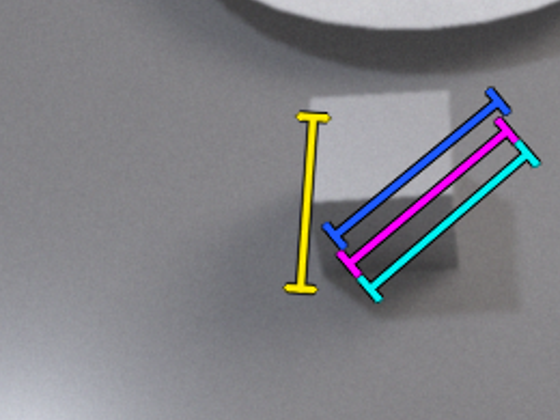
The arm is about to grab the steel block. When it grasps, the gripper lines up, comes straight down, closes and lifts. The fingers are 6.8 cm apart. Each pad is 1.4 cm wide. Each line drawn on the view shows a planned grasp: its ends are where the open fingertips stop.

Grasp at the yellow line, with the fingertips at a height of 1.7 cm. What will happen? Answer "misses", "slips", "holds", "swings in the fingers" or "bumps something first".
holds
